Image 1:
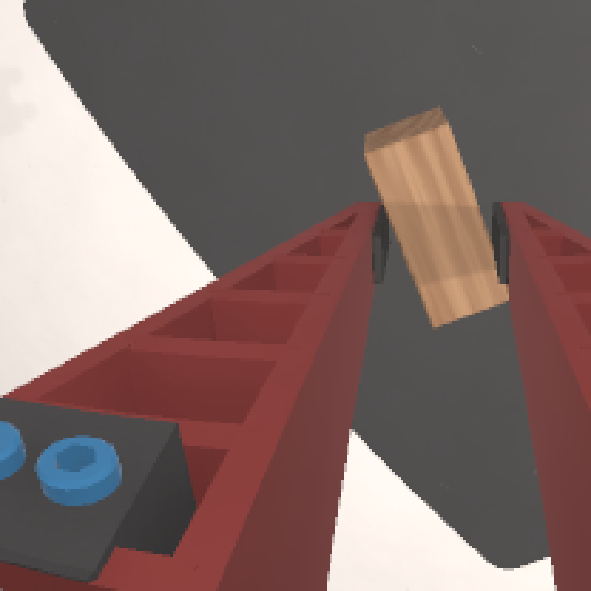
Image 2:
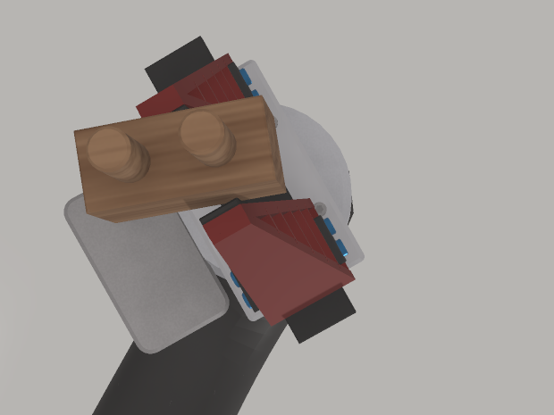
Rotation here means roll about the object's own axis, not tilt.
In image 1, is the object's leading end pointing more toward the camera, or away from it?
away

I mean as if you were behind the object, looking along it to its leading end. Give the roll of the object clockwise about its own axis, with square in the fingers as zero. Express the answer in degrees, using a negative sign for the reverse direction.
-19.7

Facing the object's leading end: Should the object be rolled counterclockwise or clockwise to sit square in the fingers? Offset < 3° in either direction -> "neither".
counterclockwise

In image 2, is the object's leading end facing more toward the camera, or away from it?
toward

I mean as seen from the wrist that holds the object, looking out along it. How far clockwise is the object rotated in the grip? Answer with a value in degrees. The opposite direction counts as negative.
-19.7

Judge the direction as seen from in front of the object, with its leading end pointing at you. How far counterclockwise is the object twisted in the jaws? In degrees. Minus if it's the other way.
-19.7
